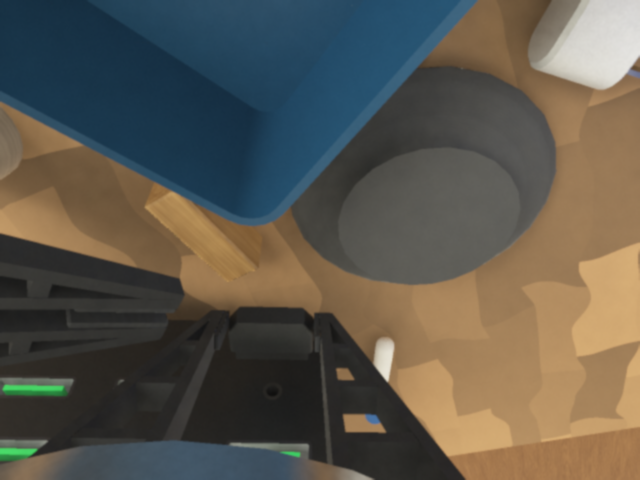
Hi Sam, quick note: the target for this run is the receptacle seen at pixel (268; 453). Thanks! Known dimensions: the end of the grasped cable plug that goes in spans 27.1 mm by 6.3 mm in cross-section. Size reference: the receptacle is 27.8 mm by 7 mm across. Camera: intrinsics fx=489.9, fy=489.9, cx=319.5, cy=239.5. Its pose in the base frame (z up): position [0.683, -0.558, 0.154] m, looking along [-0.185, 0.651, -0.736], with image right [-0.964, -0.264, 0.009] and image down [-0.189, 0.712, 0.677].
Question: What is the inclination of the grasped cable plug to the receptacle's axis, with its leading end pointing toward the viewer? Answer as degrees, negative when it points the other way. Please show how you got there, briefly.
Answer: If it were straight, the grasped cable plug would be seen about 35° from end-on
It's seen about 31° from end-on
Its rear end leans 35 - 31 = 4° toward the viewer, so its leading end points away from the viewer
=> -4
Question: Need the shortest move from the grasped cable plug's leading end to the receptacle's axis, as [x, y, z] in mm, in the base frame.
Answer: [-0.3, -0.1, 33.8]
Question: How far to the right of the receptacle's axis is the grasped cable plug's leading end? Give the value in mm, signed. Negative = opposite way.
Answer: +3.0
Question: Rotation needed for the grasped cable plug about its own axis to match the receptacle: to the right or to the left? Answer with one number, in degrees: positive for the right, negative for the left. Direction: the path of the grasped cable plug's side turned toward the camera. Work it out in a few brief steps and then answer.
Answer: Across its leading end, its midline runs from (237, 351) to (308, 353)
Matched to the receptacle, that would run from (237, 351) to (308, 353)
So it's rolled about 0°
=> 0
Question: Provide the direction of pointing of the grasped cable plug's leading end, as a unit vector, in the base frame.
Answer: [-0.22, 0.97, -0.06]
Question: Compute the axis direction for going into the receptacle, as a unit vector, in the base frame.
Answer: [-0.22, 0.98, 0.00]
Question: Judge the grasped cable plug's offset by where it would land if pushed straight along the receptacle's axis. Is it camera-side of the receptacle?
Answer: No.
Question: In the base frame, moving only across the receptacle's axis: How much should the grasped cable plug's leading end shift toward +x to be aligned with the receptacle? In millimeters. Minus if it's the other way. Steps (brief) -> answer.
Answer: Move to the right ≈ -3.0 mm, along [-0.97, -0.22, -0.10]
Move away from the viewer ≈ -33.6 mm, along [0.10, 0.02, -1.00]
x: -3.0 × -0.97 + -33.6 × 0.1 = -0.5 mm
=> -0.5
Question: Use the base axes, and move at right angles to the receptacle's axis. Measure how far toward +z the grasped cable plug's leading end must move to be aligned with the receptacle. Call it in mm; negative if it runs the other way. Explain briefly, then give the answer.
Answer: Move to the right ≈ -3.0 mm, along [-0.97, -0.22, -0.10]
Move away from the viewer ≈ -33.6 mm, along [0.10, 0.02, -1.00]
z: -3.0 × -0.1 + -33.6 × -1.0 = 33.9 mm
=> +33.9
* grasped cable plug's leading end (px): (272, 352)
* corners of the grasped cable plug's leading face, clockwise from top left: (237, 344), (308, 345), (308, 360), (236, 359)
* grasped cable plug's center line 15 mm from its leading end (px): (271, 330)
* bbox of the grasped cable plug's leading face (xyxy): [236, 344, 308, 360]
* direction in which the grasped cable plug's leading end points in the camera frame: [-0.04, 0.69, 0.72]
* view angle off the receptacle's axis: 24°
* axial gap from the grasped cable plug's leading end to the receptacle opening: 10.8 mm
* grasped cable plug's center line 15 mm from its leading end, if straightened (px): (272, 328)
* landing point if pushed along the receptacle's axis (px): (273, 368)
